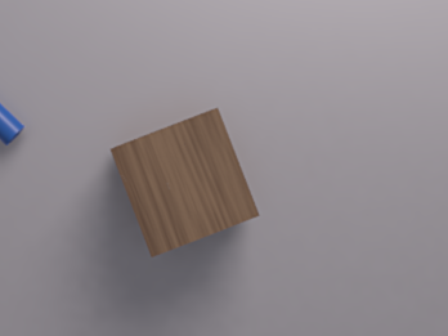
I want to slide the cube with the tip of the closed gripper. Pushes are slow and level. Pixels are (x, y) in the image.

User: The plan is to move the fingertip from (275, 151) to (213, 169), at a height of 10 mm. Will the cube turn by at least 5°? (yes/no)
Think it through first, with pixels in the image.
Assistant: In the image, it goes mostly left.
The center of mass is at (183, 179).
The push's line passes through the center of mass.
Pushing left, through the center of mass, slides it with almost no turn.
Answer: no
